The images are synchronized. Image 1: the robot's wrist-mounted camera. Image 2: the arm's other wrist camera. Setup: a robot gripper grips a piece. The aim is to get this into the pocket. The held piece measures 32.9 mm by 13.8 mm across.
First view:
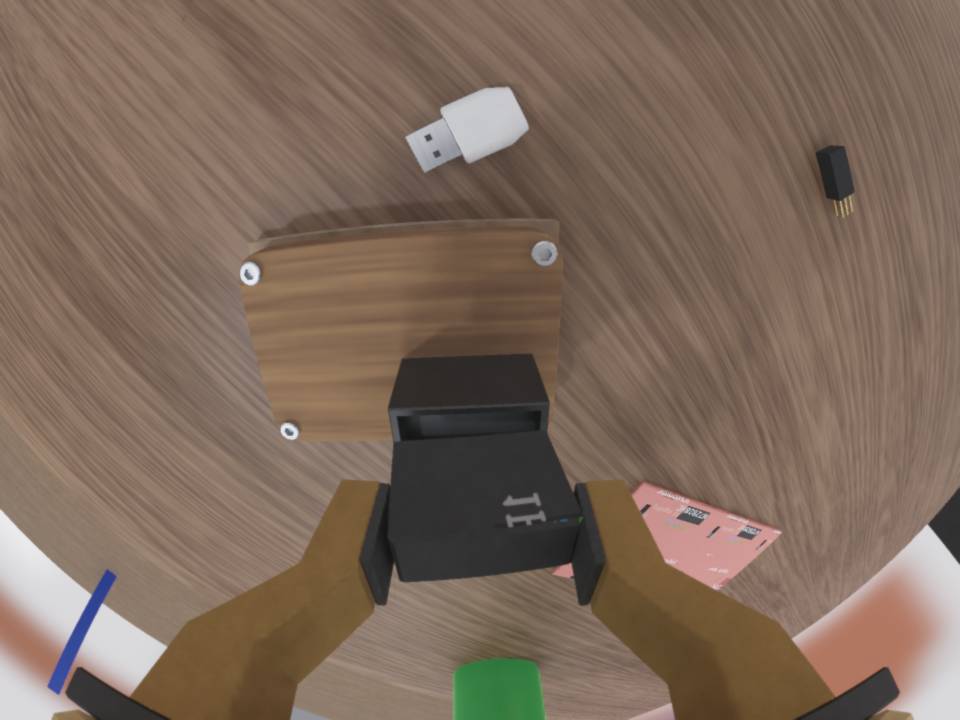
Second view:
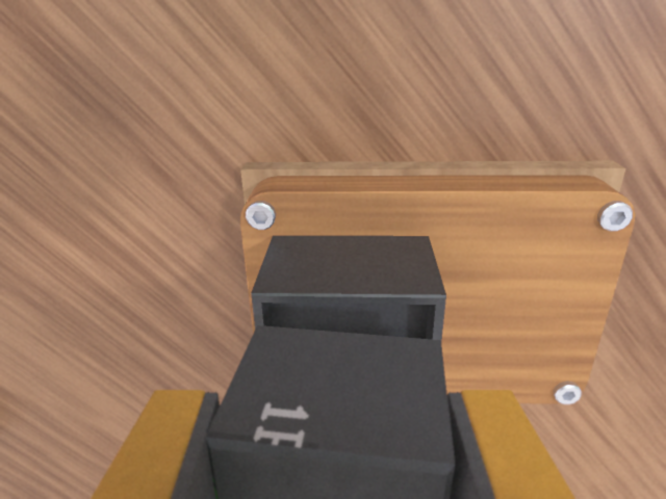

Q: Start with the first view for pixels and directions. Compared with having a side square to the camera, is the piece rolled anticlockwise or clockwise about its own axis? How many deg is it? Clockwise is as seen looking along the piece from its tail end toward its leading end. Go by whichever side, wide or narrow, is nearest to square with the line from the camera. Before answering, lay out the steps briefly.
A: Across its leading end, its midline runs from [401, 463] to [538, 452]
Square to the camera, that would run from [403, 468] to [538, 446]
So it's rolled about 6° clockwise
Final answer: Clockwise, 6°

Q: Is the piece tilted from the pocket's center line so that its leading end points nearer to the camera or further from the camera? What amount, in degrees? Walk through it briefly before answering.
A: Leading end at [470, 458]
20 mm back along its center line: [482, 526]
If it were straight, that would be at [473, 526]
The difference has a component of 0.4 px further from the camera
At about 3.38 px/mm, that's 0.4 / 3.38 = 0.1 mm
Its tail end leans asin(0.1 / 20) = 0° that way
Final answer: 0°

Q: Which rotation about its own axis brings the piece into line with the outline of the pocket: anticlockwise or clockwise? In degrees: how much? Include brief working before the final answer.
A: Across its leading end, its midline runs from [401, 463] to [538, 452]
Matched to the pocket, that would run from [401, 464] to [538, 451]
So it's rolled about 1° clockwise
Final answer: Anticlockwise, 1°

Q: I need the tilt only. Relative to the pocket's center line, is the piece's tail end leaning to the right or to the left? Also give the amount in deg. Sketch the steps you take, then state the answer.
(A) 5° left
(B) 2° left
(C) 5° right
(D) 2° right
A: Leading end at [470, 458]
20 mm back along its center line: [482, 526]
If it were straight, that would be at [473, 526]
The difference has a component of 9.0 px to the right
At about 5.38 px/mm, that's 9.0 / 5.38 = 1.7 mm
Its tail end leans asin(1.7 / 20) = 5° that way, so its leading end points to the left
Final answer: C
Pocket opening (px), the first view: [470, 438]
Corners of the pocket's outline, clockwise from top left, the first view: [396, 416], [541, 410], [537, 458], [404, 463]
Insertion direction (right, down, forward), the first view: [-0.05, -0.46, 0.89]
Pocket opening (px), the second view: [347, 334]
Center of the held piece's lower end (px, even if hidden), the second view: [347, 359]
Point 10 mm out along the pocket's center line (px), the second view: [346, 367]
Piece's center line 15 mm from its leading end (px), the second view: [337, 421]
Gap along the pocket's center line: 7.5 mm
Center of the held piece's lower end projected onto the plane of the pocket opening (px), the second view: [347, 335]
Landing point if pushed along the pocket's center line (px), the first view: [470, 438]
